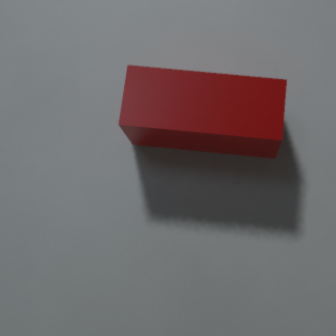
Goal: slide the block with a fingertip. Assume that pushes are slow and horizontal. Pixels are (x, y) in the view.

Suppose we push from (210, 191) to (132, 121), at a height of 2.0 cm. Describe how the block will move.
It slides, and turns clockwise by about 25° (seen from above).
